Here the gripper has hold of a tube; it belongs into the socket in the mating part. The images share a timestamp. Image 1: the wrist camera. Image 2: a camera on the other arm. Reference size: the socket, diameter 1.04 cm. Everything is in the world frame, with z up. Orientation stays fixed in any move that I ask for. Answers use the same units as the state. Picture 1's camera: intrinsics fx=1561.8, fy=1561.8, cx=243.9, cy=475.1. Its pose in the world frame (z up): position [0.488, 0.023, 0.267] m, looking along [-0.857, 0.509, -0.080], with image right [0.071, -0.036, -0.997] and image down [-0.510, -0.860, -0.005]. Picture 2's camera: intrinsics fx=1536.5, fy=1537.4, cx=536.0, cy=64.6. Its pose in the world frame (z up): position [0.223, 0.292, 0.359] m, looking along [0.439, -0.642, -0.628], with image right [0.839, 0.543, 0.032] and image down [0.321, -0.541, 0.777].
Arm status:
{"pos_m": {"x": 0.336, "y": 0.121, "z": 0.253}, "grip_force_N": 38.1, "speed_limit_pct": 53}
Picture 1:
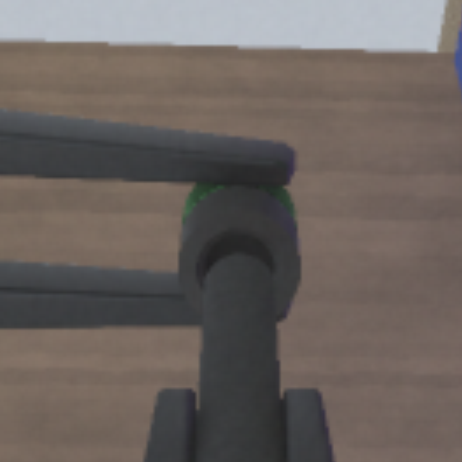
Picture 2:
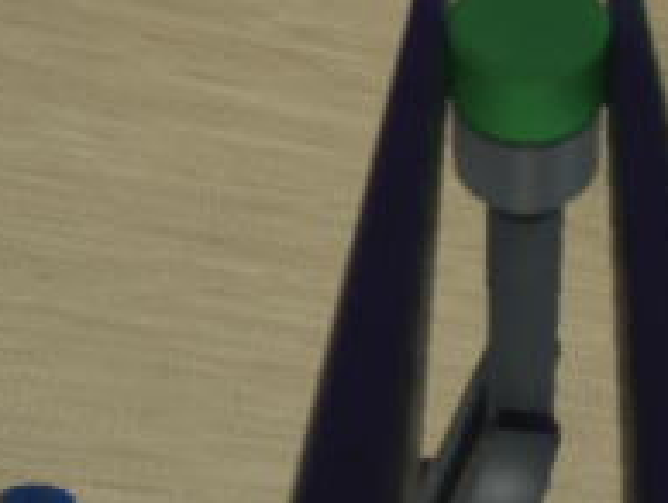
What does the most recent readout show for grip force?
38.1 N

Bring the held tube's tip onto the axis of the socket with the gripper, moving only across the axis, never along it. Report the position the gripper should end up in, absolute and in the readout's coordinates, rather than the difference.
{"x": 0.336, "y": 0.121, "z": 0.253}
